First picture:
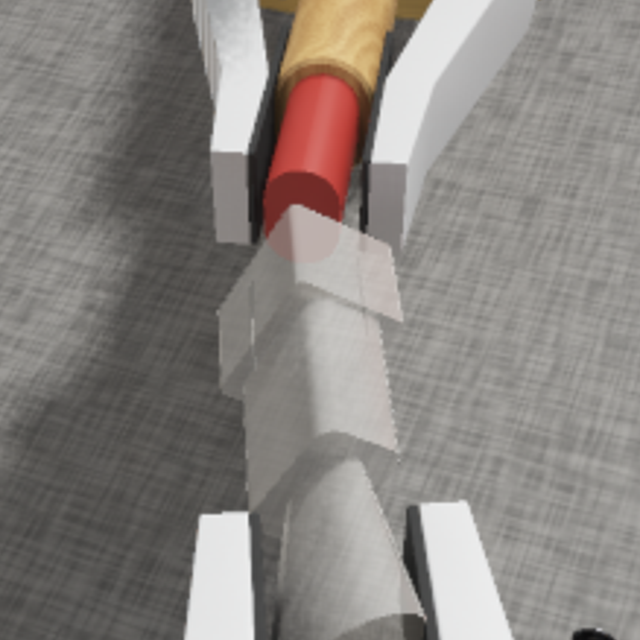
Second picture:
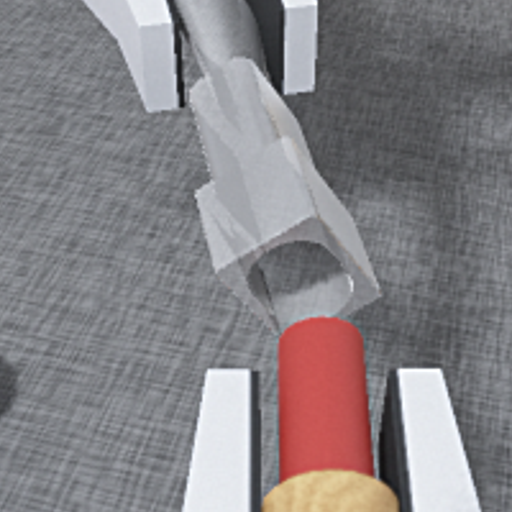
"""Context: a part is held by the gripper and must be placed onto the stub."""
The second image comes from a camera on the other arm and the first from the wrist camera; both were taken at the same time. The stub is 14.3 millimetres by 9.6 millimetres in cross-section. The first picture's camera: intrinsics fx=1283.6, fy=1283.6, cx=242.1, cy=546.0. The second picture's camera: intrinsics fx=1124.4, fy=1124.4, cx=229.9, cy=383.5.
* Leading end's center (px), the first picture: [302, 279]
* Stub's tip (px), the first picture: [301, 218]
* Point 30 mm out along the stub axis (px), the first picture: [264, 386]
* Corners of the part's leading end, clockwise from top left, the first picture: [291, 199], [394, 245], [312, 351], [215, 312]
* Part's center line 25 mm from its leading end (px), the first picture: [316, 430]
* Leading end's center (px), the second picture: [301, 284]
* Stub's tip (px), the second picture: [319, 359]
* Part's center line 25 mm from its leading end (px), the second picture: [258, 152]
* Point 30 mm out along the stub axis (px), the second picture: [310, 185]
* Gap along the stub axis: 11.7 mm
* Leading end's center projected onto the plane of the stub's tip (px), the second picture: [304, 358]
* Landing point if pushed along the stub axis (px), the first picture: [315, 219]

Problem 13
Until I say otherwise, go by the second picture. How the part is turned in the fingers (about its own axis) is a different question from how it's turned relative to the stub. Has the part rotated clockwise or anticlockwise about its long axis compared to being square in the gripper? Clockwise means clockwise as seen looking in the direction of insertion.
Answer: Clockwise

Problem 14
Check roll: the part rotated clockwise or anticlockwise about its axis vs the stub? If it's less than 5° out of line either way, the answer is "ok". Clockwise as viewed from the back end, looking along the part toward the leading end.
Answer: Clockwise

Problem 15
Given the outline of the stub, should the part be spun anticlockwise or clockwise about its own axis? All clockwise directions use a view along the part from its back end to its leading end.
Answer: Anticlockwise

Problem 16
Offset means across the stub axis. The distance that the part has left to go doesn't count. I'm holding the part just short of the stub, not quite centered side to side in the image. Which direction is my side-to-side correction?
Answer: Rightward.

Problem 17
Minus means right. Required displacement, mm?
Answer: -1.8 mm

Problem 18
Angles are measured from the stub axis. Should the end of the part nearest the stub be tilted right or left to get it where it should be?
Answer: left

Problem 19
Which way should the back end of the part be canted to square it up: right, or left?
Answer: It should be canted right.

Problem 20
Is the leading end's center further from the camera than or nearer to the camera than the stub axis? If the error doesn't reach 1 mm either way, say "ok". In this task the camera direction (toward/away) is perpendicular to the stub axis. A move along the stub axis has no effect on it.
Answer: ok

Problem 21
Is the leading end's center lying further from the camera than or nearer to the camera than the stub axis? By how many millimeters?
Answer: 0.2 mm nearer

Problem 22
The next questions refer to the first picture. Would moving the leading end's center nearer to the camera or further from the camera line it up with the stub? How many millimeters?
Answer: 0.4 mm further

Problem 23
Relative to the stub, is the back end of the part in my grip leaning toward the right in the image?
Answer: Yes

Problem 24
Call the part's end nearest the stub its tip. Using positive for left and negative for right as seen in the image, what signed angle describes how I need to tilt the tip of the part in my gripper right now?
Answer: -11.2°
